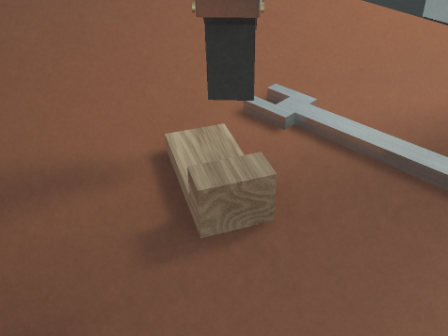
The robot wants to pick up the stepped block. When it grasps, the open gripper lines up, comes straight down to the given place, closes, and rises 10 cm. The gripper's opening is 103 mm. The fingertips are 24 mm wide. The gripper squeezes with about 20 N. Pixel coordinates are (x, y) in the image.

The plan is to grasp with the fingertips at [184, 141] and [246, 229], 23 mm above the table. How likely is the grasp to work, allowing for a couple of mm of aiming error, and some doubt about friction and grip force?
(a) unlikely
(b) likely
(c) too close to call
b
